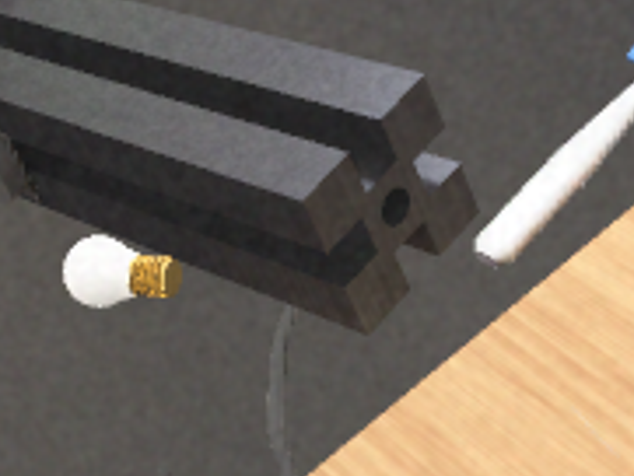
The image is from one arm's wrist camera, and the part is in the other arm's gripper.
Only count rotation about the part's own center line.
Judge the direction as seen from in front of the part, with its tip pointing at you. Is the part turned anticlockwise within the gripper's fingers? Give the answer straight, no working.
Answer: No
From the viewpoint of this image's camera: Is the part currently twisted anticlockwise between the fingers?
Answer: No
